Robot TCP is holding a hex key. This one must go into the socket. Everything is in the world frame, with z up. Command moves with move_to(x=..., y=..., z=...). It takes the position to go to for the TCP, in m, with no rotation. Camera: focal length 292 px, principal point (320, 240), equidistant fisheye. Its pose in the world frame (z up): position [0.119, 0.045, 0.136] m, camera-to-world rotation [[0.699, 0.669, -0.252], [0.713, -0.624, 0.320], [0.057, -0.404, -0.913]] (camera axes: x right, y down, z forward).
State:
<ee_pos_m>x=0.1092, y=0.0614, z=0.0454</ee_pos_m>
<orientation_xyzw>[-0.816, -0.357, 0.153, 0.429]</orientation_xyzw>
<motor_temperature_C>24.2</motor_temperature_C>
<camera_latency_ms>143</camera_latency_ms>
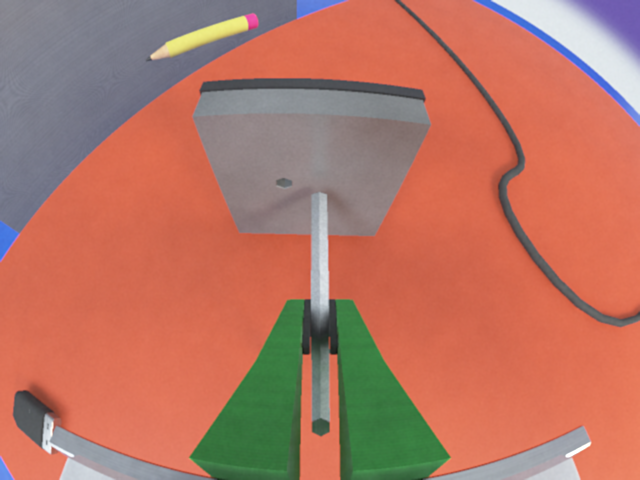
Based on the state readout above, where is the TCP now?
x=0.1092, y=0.0614, z=0.0454
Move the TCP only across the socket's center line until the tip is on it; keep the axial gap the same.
move_to(x=0.1004, y=0.0524, z=0.0454)
